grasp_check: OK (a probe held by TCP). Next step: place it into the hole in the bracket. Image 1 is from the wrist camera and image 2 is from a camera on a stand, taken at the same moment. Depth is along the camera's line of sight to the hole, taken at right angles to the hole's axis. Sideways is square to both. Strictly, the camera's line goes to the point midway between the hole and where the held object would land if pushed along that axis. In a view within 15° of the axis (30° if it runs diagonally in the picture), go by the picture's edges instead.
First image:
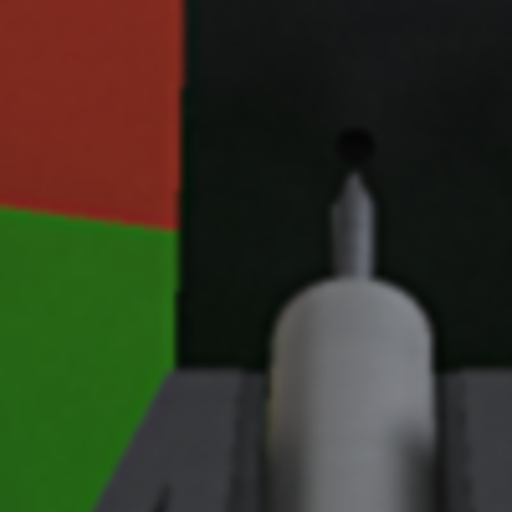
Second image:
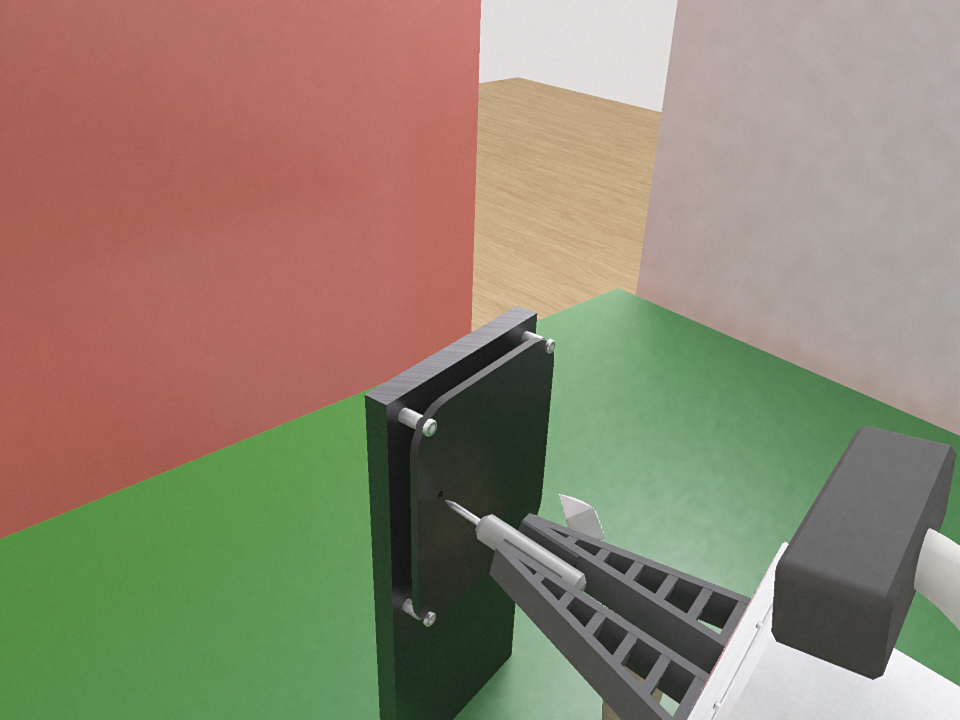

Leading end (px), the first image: (353, 177)
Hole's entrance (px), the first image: (355, 145)
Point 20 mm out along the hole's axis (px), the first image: (342, 283)
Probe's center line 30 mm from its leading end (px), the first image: (350, 501)
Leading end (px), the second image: (444, 500)
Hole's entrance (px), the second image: (440, 494)
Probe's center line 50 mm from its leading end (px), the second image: (566, 580)
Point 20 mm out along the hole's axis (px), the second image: (486, 519)
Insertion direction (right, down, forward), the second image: [-0.79, -0.33, 0.51]
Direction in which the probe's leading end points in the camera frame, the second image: [-0.80, -0.45, 0.39]
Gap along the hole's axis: 2.0 mm
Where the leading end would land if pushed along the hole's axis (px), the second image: (440, 497)
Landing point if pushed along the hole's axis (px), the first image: (355, 165)

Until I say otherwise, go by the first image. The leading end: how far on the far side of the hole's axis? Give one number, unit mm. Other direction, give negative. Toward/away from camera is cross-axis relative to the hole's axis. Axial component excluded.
1.5

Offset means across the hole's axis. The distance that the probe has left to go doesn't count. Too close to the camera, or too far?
Too far.

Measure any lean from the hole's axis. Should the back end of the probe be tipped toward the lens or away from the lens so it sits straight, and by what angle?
Toward the lens, 9°

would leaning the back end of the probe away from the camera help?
no

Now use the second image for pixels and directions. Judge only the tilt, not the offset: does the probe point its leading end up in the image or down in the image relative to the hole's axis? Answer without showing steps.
Up

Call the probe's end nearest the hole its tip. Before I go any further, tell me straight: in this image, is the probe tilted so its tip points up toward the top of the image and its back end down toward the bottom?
Yes
